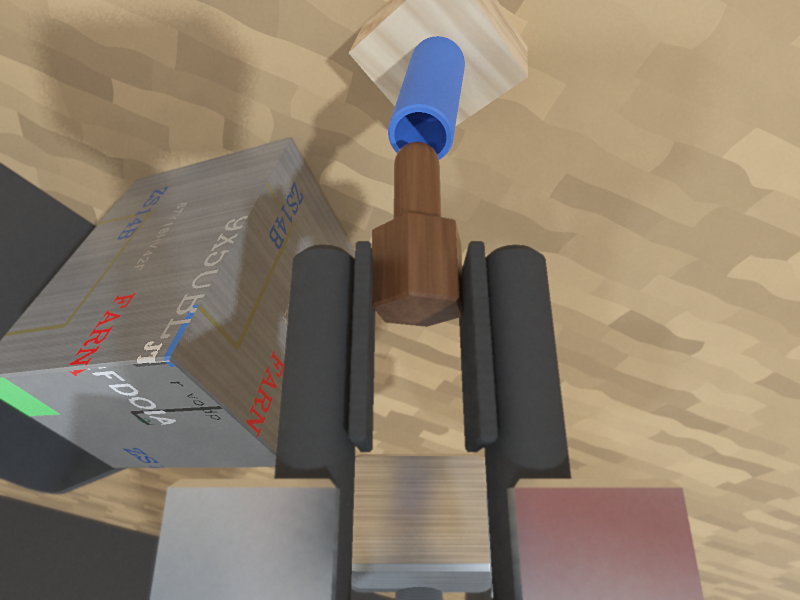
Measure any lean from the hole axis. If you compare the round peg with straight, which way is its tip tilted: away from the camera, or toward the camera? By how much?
Toward the camera, 18 degrees

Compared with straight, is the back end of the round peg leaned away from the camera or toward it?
Away from the camera

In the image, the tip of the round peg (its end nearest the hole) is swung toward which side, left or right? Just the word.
left

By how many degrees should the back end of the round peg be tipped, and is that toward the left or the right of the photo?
12°, toward the left.

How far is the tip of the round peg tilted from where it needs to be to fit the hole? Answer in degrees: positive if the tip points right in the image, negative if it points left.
-12°

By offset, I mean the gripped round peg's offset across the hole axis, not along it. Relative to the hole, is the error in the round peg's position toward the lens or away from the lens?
Away from the lens

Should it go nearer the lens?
Yes
